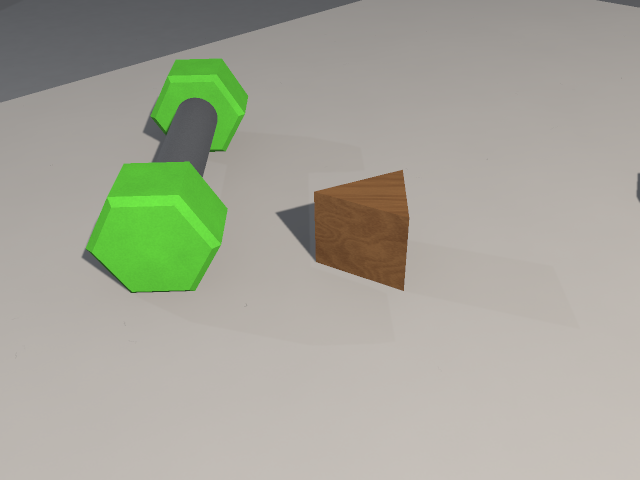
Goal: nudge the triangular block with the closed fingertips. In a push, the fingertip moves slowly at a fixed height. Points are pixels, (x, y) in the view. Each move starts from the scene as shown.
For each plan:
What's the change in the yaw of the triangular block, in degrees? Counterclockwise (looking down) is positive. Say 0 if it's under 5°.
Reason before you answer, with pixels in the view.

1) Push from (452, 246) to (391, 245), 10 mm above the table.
Center of mass: (373, 228)
The line of the push goes through the center of mass.
That leaves almost no lever to turn it.
Answer: 0

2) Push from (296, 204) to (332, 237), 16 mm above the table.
Center of mass: (373, 228)
Looking along the push, its line passes 17 mm right of the center of mass.
Pushing on the right turns it counterclockwise.
Answer: 32

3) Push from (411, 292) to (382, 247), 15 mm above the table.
Center of mass: (373, 228)
The line of the push goes through the center of mass.
The fingertip meets that side 46° from head-on, so it slides along it, and the force ends up right of the center of mass.
That turns it counterclockwise.
Answer: 27

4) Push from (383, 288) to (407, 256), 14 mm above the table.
Center of mass: (373, 228)
Looking along the push, its line passes 19 mm right of the center of mass.
Pushing on the right turns it counterclockwise.
Answer: 33

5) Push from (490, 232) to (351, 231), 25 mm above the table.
Center of mass: (373, 228)
Looking along the push, its line passes 12 mm left of the center of mass.
Pushing on the left turns it clockwise.
Answer: -51
